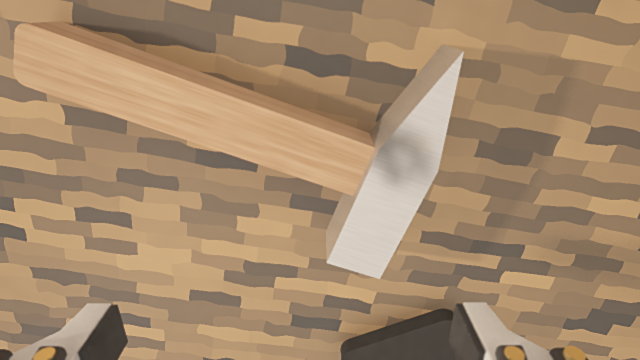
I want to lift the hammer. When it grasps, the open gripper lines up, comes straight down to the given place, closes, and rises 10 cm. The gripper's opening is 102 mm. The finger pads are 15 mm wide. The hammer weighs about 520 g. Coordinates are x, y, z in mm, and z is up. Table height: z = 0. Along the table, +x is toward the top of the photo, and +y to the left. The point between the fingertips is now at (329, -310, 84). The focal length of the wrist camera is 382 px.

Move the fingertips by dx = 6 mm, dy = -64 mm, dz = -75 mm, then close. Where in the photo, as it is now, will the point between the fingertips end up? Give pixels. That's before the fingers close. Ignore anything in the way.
(430, 195)

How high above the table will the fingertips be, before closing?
8 mm

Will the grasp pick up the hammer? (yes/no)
yes
